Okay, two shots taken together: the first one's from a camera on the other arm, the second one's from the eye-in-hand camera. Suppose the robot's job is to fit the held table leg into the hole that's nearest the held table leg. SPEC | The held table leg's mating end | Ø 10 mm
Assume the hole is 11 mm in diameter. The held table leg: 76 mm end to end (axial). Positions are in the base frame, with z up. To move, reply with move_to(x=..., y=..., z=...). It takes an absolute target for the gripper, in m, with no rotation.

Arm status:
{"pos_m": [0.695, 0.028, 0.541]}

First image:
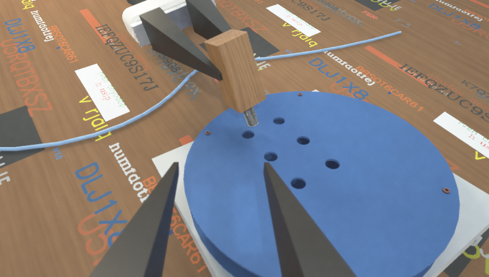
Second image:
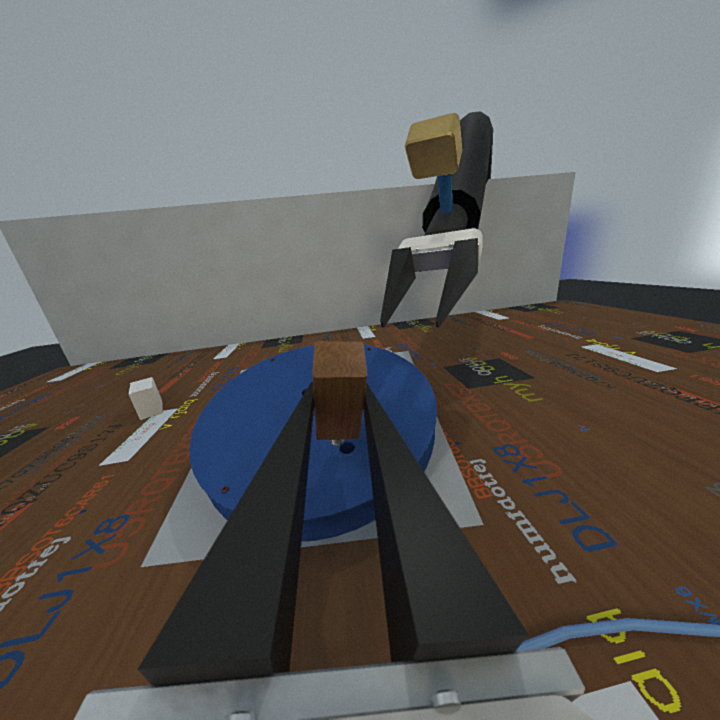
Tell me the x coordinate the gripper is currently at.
0.695 m
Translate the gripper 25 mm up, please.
move_to(x=0.695, y=0.028, z=0.566)
